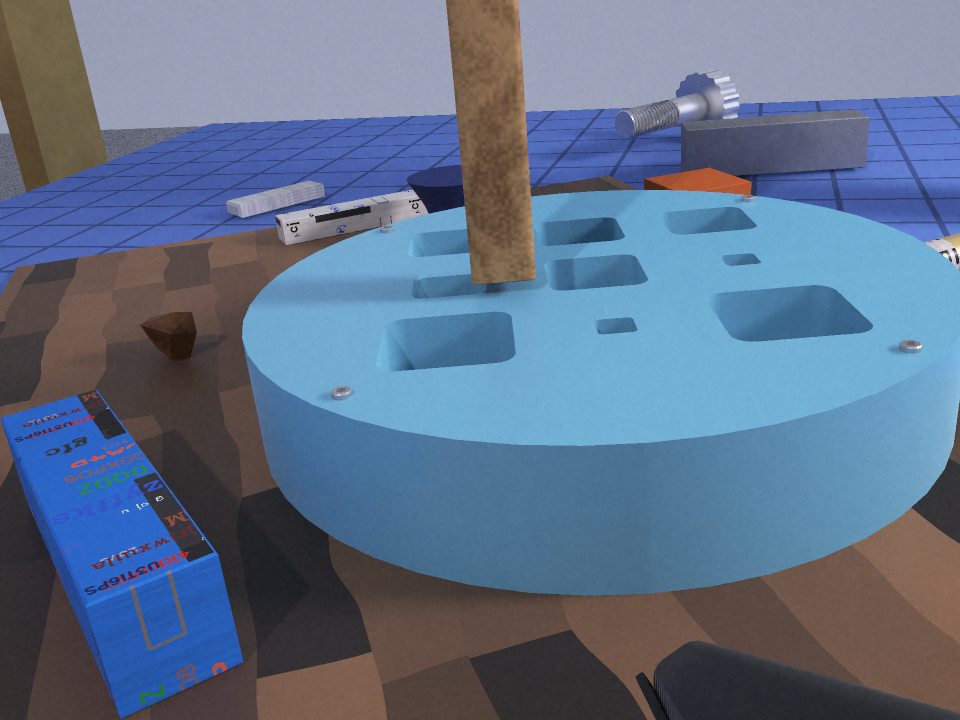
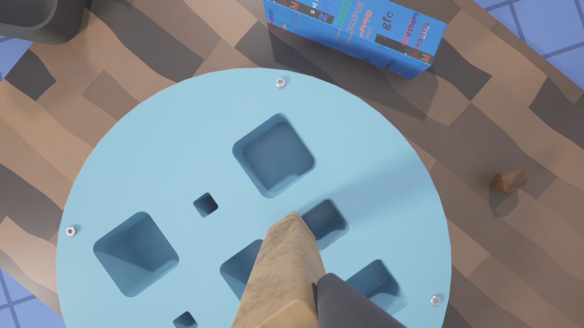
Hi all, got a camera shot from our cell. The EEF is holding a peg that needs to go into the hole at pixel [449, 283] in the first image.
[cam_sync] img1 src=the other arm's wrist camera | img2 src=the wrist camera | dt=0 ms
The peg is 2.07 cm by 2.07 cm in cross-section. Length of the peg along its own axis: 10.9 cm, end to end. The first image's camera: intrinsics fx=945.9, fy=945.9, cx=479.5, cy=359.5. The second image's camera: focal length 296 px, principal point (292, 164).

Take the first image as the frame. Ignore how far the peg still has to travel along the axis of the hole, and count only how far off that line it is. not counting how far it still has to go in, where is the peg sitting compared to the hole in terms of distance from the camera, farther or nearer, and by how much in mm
nearer, 8.1 mm
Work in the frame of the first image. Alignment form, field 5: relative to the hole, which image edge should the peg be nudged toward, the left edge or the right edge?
Left edge
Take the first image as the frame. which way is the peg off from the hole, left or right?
right
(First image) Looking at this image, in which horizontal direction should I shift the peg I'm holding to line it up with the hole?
To the left.
